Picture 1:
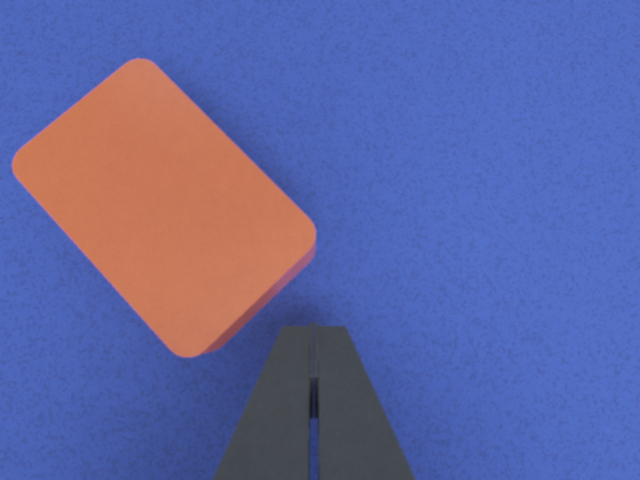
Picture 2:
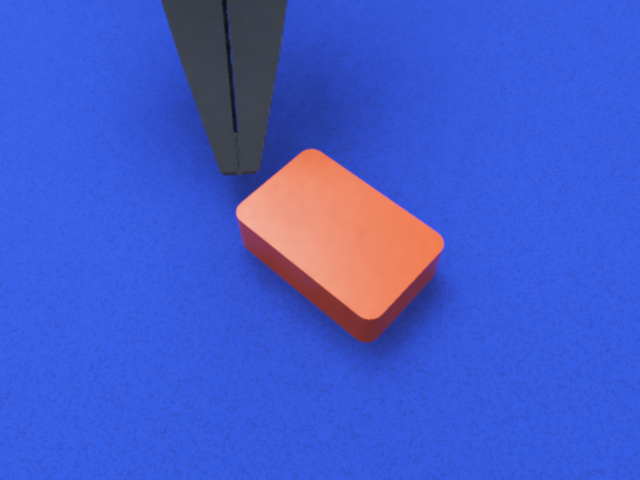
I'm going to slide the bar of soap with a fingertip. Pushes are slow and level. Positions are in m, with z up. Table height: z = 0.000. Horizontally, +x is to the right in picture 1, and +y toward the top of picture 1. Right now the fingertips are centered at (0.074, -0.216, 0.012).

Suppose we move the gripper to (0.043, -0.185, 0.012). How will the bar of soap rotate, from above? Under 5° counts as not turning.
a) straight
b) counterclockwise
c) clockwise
a

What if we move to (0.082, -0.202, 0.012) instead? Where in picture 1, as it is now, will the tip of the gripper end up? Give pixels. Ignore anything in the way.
(343, 295)

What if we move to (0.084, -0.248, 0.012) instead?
(351, 465)

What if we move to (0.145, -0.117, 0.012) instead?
(533, 32)

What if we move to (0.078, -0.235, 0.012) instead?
(331, 416)
